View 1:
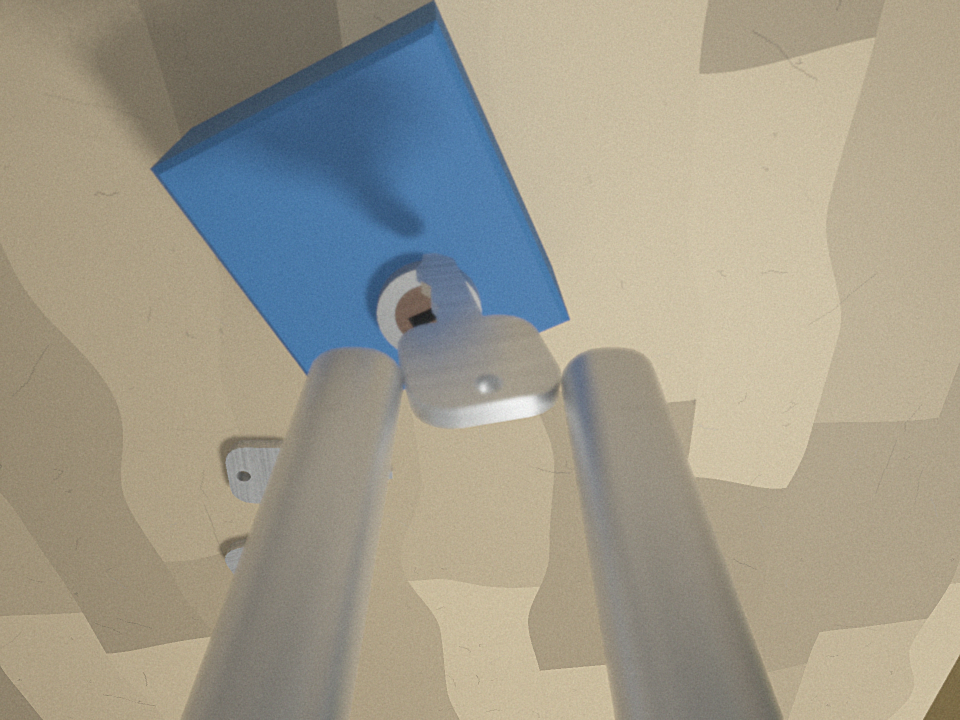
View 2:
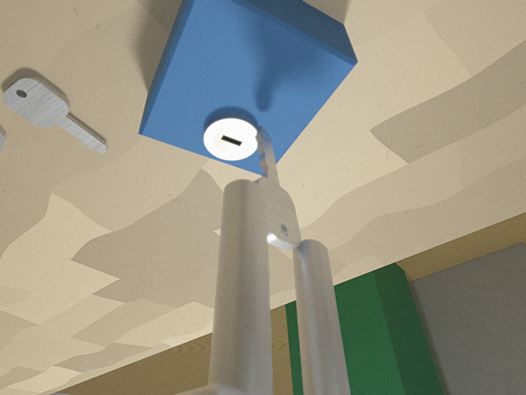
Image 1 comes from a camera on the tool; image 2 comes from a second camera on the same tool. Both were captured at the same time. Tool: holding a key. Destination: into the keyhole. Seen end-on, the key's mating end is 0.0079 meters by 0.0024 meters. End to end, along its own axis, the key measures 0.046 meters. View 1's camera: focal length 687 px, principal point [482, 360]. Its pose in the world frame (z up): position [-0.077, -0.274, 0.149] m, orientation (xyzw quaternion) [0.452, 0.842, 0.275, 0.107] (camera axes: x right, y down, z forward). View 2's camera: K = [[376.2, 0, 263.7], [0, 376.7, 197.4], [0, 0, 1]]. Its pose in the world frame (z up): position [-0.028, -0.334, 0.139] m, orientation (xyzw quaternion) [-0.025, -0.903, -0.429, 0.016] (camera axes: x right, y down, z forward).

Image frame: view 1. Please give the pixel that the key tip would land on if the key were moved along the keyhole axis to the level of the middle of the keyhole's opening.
[429, 254]

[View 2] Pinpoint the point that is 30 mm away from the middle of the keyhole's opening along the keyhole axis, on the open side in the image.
[231, 202]

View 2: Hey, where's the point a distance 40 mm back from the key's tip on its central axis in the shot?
[279, 227]

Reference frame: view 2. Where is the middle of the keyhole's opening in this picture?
[231, 140]

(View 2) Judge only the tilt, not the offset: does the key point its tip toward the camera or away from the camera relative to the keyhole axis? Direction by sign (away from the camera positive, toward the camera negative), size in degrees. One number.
-9.4

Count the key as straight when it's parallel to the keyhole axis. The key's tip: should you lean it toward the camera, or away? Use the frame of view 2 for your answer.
away

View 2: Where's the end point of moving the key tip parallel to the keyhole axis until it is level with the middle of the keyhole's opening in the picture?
[260, 124]

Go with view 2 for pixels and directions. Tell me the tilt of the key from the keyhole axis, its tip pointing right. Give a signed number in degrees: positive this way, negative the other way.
-5.7

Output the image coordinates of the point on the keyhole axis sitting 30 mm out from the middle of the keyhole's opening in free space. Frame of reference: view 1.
[430, 408]

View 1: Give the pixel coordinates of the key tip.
[429, 259]

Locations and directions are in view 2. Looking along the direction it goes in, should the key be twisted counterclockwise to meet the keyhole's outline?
Yes.

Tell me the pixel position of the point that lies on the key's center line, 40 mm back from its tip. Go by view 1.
[485, 386]

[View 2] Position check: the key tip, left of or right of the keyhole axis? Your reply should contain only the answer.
right

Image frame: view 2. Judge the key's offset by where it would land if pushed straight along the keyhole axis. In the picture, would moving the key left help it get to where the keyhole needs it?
Yes

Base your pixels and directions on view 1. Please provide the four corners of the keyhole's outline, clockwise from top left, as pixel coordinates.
[407, 318], [445, 301], [452, 313], [414, 329]

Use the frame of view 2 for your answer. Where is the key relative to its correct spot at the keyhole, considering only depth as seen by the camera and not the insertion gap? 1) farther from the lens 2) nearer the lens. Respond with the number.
2

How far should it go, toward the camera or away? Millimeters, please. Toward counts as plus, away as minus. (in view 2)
-8 mm

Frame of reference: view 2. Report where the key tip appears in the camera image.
[260, 128]

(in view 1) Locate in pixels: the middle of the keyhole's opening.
[429, 315]
